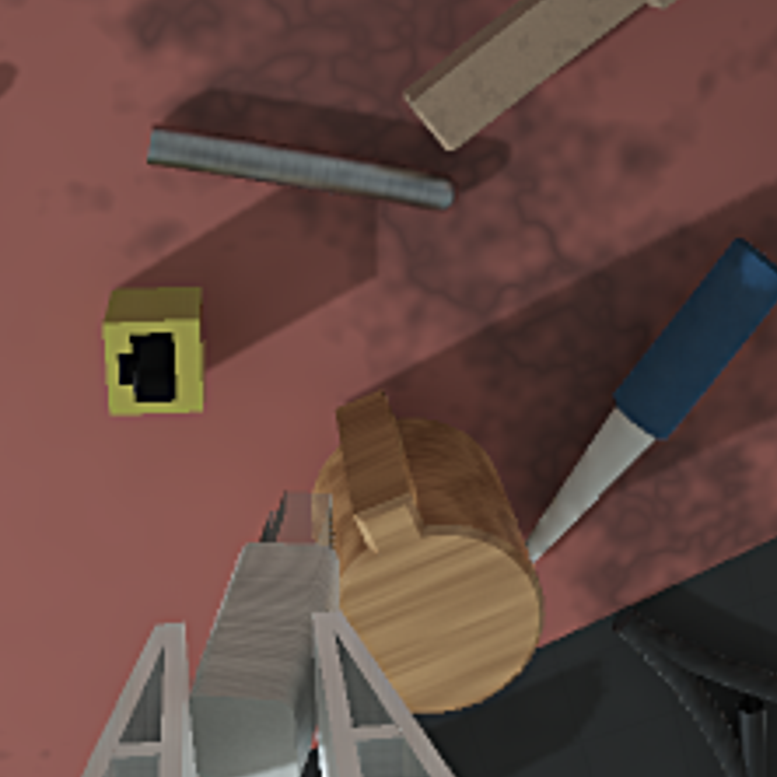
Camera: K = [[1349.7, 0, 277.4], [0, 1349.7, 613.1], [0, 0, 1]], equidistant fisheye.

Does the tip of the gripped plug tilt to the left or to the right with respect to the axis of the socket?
right
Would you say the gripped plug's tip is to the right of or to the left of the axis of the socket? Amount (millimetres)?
23.6 mm right
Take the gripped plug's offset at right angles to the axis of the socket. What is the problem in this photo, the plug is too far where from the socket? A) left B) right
B
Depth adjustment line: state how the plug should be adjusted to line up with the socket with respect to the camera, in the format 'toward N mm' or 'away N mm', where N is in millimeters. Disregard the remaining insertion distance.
toward 8.7 mm
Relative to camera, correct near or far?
Near
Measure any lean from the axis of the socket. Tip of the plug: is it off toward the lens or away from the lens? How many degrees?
Toward the lens, 3°
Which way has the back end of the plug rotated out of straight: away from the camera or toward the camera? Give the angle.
Away from the camera, 3°
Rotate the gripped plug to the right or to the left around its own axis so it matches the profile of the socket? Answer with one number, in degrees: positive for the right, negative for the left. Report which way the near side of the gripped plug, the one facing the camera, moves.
2
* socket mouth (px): (153, 368)
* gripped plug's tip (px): (310, 527)
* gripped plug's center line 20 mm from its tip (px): (285, 608)
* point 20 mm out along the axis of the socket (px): (146, 417)
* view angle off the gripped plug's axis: 32 deg
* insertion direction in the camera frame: [-0.03, -0.53, 0.85]
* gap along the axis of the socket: 38.2 mm
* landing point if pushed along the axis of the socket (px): (298, 418)
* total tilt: 12 deg
